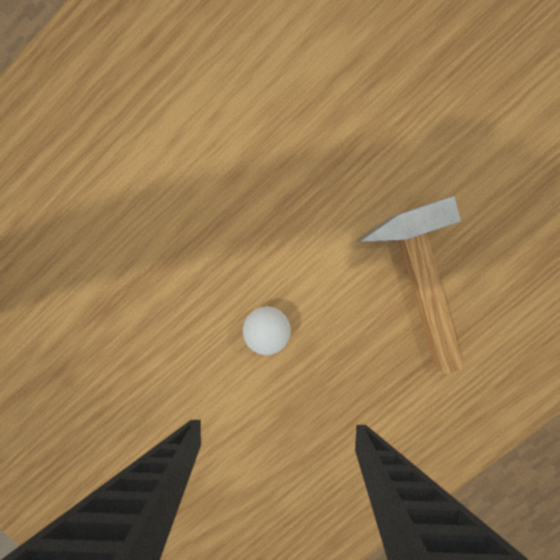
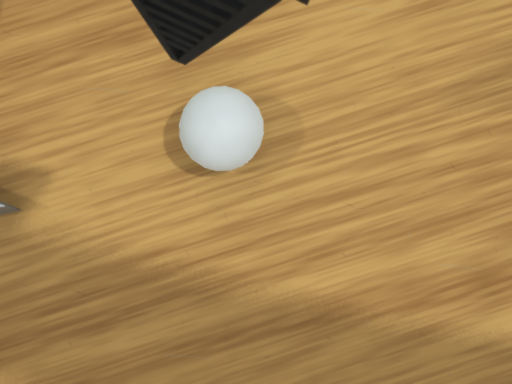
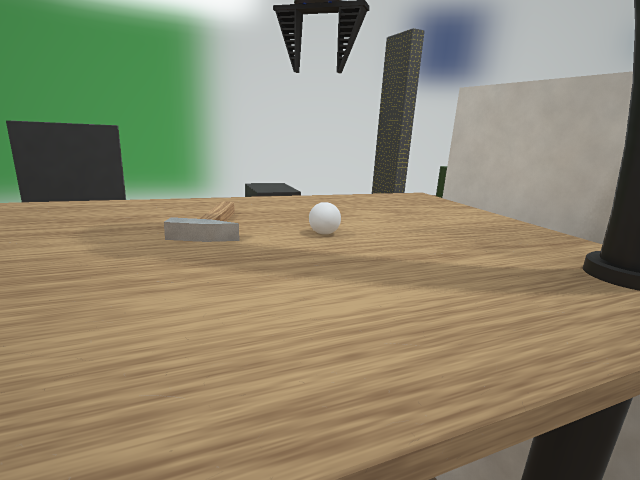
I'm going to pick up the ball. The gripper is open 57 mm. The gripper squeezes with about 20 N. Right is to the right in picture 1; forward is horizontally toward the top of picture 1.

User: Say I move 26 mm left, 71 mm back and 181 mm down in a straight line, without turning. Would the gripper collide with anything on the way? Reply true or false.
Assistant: false
